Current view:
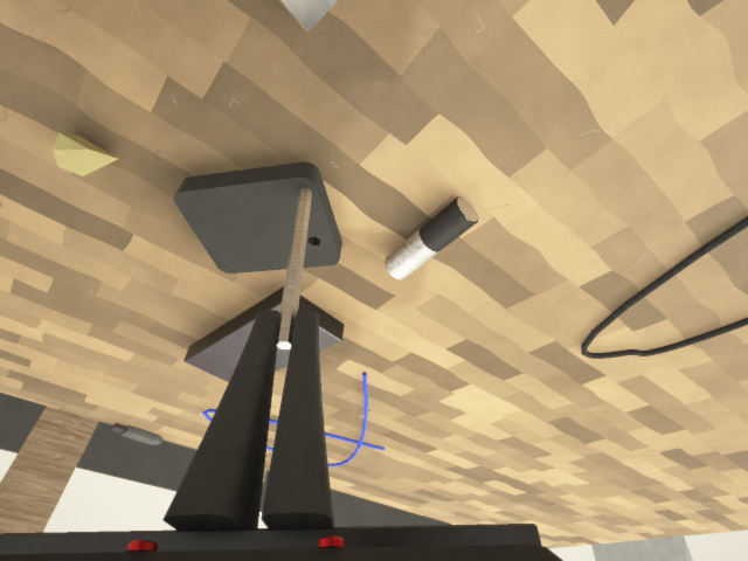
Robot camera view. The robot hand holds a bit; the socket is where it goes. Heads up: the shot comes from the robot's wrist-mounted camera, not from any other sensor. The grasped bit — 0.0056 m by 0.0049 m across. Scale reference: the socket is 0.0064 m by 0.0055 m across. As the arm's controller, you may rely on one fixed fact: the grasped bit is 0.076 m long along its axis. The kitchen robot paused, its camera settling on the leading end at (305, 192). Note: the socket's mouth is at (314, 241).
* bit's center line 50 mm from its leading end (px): (293, 280)
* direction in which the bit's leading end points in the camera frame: [-0.02, -0.74, 0.67]
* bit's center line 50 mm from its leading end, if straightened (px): (280, 282)
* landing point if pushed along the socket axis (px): (306, 189)

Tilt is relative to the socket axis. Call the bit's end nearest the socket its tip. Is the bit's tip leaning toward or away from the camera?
It's leaning away from the camera.

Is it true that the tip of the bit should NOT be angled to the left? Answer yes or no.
yes

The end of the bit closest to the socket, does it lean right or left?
It leans left.

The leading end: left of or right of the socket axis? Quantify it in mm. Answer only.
left, 9 mm

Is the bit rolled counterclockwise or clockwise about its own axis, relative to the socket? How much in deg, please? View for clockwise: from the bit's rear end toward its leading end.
Unclear from this view: probably between 26° clockwise and 7° counterclockwise. I'd look again from closer, or from another side.

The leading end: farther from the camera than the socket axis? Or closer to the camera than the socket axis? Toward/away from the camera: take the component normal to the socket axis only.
closer

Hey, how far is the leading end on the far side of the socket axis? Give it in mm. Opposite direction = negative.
-29
